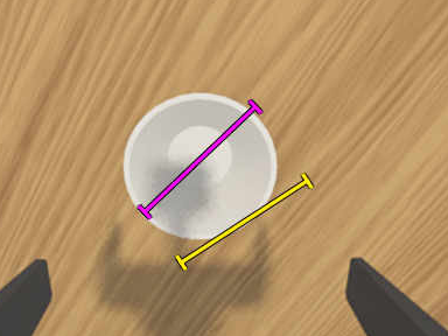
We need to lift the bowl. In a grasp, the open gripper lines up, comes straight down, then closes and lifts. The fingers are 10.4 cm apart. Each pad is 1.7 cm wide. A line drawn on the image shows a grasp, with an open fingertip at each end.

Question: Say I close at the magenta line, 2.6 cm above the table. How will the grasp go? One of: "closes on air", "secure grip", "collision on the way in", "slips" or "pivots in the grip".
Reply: secure grip
